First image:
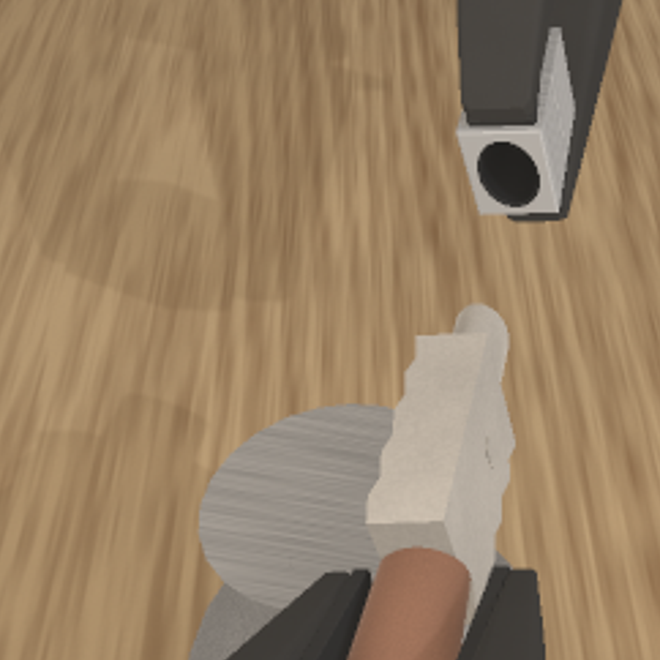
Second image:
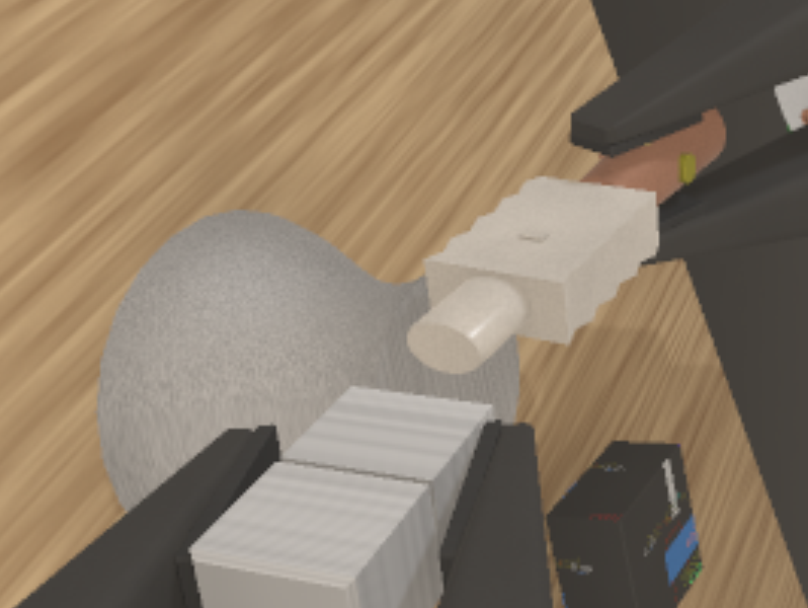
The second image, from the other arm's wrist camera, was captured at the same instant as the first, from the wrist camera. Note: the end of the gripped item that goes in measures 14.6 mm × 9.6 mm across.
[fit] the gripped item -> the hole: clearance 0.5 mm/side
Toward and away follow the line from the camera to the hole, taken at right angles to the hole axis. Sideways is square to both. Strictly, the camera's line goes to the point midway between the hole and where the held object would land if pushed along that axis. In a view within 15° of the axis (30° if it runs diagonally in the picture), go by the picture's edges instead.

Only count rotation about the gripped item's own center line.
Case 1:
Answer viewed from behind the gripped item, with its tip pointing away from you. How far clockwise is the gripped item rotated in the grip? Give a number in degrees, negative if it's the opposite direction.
-0.1
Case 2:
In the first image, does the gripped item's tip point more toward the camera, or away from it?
Away
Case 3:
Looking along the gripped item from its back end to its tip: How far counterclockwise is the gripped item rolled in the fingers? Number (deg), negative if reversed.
0.1
